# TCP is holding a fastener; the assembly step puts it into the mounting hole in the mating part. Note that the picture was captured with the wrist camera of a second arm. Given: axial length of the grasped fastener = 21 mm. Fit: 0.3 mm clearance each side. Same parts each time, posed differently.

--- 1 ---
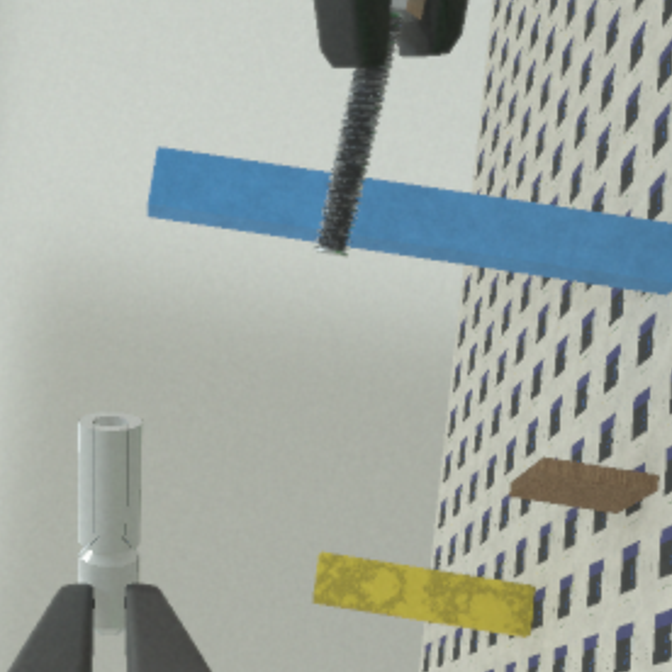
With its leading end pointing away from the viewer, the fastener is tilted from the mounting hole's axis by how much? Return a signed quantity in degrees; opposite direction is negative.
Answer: -10

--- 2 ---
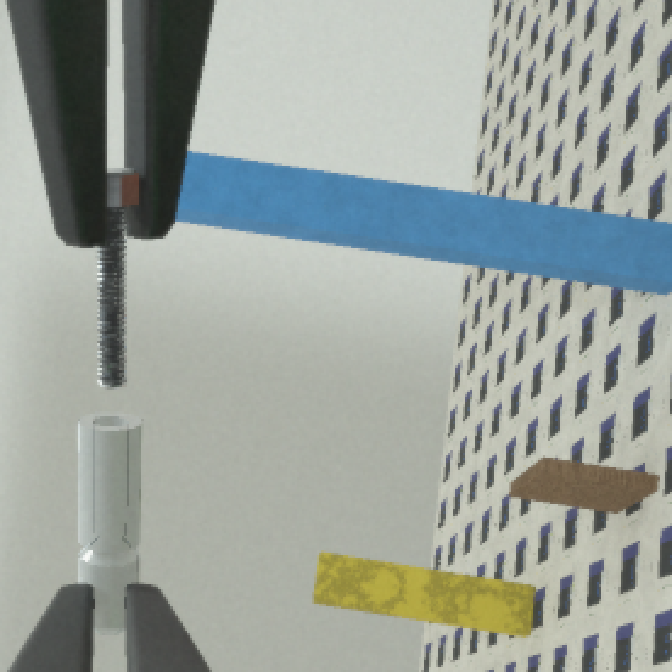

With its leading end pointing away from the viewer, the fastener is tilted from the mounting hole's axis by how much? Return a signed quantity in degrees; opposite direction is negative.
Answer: 0
